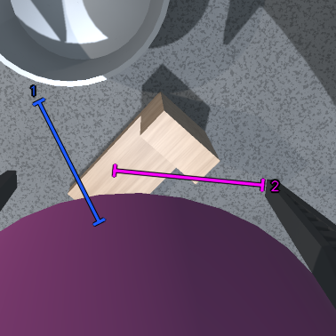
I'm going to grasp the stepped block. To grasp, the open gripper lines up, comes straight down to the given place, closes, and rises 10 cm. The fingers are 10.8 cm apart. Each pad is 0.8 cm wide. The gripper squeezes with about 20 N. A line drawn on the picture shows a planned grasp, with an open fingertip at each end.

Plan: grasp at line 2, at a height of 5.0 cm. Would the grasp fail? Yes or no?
Yes
